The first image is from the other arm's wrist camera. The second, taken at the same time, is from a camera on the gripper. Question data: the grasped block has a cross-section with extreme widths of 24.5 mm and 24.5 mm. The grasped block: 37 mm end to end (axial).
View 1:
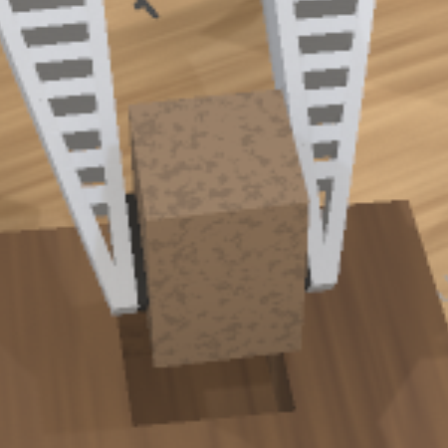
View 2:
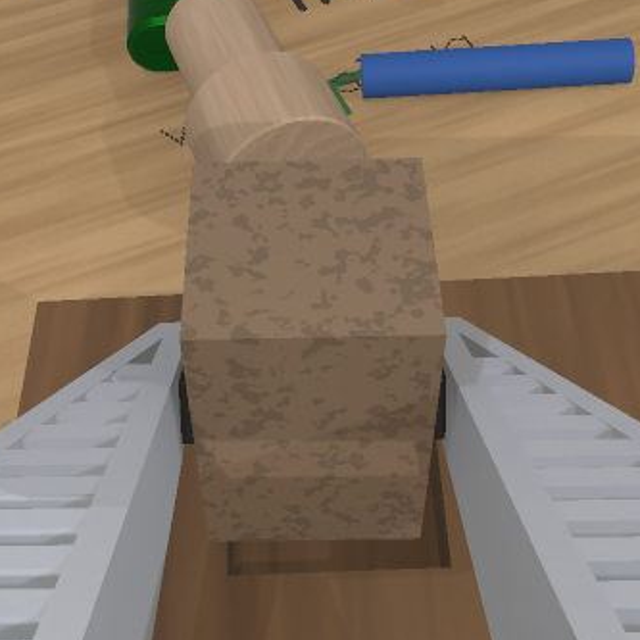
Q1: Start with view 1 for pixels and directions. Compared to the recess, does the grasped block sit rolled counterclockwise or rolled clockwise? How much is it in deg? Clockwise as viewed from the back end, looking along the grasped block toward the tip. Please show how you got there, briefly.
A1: Across its tip, its midline runs from [145, 310] to [288, 293]
Matched to the recess, that would run from [145, 310] to [288, 293]
So it's rolled about 0°
Answer: 0°
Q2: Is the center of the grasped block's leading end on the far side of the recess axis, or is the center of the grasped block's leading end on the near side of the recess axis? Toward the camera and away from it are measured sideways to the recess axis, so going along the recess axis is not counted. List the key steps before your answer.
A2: View 1: tip at [217, 302], recess at [203, 355]
View 2: tip at [311, 450], recess at [334, 472]
Let g be the gap along the axis, d the offset away from view 1's camera, and s the offset to the right in view 1
s ≈ 2.0 mm
In view 1 it looks 9.2 mm out along the axis: 0.63 g + 0.77 d = 9.2
In view 2 it looks 2.8 mm out along the axis: 0.5 g - 0.85 d + 0.18 s = 2.8
Solving: g = 10.5 mm, d = 3.3 mm
Answer: Far side
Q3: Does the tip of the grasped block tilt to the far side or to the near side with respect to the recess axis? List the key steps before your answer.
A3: Tip at [217, 302]
30 mm back along its center line: [216, 182]
If it were straight, that would be at [224, 175]
The difference has a component of 6.9 px to the near side
At about 4.49 px/mm, that's 6.9 / 4.49 = 1.5 mm
Its back end leans asin(1.5 / 30) = 3° that way, so its tip points to the far side
Answer: Far side
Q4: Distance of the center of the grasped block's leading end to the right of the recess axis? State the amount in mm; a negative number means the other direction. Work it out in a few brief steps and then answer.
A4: Tip at [217, 302], recess at [203, 355]
Gap along the axis ≈ 10.5 mm
Pushed straight in, it lands at [215, 341]
Its miss has a component of 11.2 px right
Scale that way ≈ 5.74 px/mm
Offset = 11.2 / 5.74 = 2.0 mm
Answer: 2.0
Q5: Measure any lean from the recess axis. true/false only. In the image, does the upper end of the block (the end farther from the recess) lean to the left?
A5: true
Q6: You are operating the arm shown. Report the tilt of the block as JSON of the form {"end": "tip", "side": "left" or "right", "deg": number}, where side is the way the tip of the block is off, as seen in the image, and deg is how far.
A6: {"end": "tip", "side": "right", "deg": 2}
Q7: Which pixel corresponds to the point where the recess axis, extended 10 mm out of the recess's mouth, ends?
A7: [204, 318]
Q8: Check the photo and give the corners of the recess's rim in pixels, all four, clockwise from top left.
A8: [115, 302], [268, 289], [295, 411], [132, 426]
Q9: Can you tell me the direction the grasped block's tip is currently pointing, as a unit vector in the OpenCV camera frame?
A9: [-0.01, 0.65, 0.76]
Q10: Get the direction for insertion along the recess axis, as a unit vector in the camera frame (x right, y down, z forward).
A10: [-0.05, 0.69, 0.73]
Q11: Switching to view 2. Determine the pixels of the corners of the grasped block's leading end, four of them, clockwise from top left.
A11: [216, 373], [402, 370], [420, 538], [208, 541]
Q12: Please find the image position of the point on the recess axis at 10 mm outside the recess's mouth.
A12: [331, 431]
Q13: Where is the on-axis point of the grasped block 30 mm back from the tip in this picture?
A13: [310, 288]
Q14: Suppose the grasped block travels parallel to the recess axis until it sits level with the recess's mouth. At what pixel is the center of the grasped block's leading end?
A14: [315, 492]
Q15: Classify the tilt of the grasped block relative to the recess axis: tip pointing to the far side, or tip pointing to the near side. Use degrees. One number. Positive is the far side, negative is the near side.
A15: -2
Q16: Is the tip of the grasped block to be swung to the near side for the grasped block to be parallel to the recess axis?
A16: No
